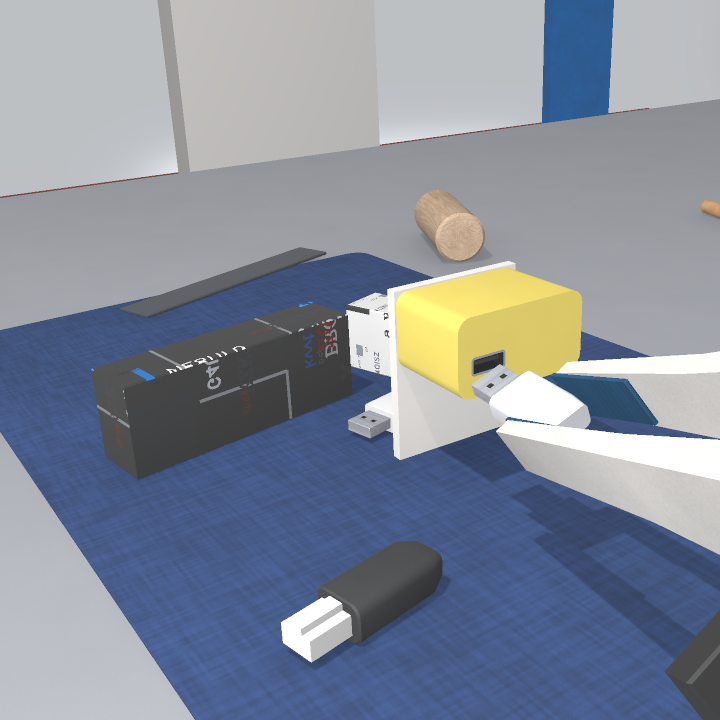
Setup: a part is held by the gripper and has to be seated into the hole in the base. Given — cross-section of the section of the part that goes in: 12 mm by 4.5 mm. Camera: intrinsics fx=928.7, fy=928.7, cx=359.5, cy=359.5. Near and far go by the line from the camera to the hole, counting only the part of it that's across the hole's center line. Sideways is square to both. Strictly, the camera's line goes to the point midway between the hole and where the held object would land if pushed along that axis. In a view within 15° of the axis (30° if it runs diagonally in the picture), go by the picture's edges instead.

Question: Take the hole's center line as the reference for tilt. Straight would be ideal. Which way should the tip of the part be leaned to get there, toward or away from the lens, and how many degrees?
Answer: Away from the lens, 3°
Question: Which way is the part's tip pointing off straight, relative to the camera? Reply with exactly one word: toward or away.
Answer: toward
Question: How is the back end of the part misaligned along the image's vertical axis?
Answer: Tilted down
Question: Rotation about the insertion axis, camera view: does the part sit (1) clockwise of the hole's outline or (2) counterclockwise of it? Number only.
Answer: 2
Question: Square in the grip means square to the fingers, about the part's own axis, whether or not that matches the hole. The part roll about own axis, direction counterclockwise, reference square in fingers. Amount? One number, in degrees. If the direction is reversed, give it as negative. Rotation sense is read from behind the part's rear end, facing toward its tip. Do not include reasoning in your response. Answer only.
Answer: -8
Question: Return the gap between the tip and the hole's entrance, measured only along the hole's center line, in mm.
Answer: 11.6 mm
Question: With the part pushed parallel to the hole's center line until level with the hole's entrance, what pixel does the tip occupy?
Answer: [464, 368]
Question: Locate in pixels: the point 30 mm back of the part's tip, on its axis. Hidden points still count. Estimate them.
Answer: [552, 418]
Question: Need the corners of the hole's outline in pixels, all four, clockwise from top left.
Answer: [473, 360], [503, 351], [503, 365], [473, 374]
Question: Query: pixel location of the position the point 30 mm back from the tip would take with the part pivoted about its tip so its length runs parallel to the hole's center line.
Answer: [552, 412]
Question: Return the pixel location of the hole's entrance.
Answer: [488, 362]
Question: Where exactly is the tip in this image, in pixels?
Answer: [486, 379]
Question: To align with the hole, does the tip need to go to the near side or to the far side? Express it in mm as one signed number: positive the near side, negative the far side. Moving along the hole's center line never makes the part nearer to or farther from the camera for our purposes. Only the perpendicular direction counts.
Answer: -8.5
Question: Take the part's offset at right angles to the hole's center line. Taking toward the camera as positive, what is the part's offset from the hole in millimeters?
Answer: 8.5 mm
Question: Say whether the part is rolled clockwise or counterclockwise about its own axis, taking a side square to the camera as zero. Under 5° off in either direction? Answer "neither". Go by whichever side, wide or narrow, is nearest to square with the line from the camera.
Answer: Clockwise
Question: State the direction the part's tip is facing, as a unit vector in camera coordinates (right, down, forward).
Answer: [-0.52, -0.36, 0.77]
